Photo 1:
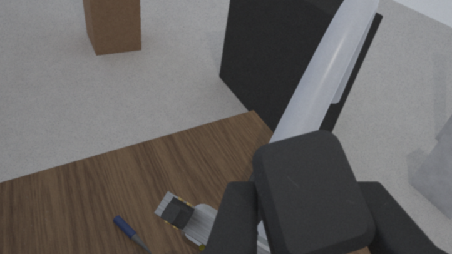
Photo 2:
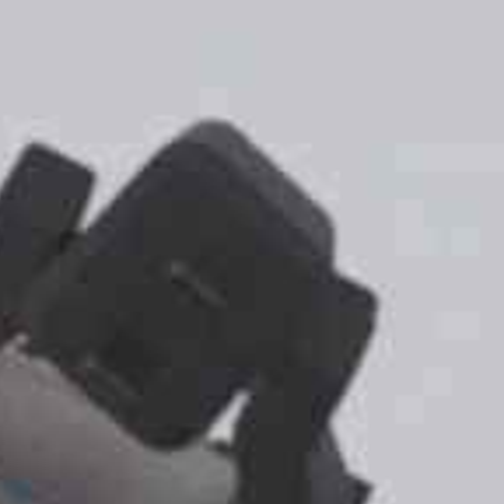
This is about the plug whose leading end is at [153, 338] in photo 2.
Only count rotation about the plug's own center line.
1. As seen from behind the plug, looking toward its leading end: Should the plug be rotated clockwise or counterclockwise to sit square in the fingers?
clockwise

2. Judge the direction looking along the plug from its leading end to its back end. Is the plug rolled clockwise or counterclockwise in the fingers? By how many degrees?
16 degrees clockwise
